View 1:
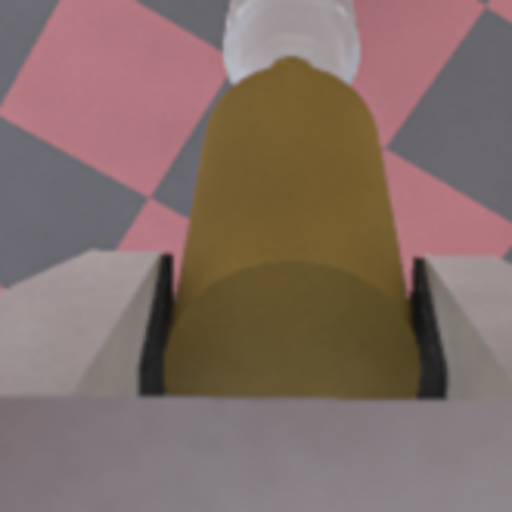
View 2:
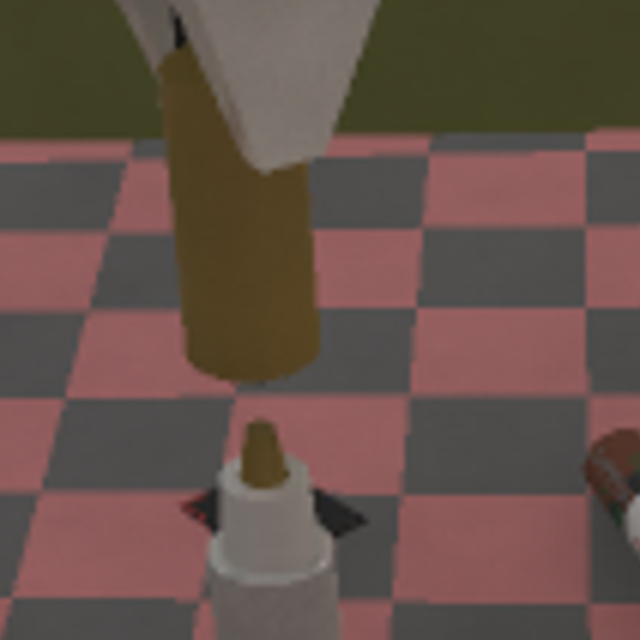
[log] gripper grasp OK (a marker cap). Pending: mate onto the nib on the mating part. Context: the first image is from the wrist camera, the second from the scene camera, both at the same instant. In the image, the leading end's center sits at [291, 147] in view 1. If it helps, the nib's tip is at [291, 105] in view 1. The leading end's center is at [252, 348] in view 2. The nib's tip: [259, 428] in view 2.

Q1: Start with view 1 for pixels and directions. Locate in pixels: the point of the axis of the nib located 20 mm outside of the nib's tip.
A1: [291, 167]
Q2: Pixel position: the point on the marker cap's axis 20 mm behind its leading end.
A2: [291, 223]
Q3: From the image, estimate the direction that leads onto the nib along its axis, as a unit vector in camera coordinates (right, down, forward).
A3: [0.00, -0.41, 0.91]
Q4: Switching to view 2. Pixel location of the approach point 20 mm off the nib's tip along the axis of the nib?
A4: [249, 313]
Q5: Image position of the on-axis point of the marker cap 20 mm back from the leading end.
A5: [242, 231]
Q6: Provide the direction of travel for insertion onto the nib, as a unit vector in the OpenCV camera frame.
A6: [0.12, 0.91, 0.39]
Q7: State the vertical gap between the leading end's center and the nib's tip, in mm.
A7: 14.0
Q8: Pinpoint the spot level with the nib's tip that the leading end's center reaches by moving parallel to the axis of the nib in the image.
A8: [259, 428]
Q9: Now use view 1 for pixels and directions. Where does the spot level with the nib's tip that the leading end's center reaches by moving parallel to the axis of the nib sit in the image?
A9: [291, 105]
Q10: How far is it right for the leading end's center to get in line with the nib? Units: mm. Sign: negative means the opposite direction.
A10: 0.0
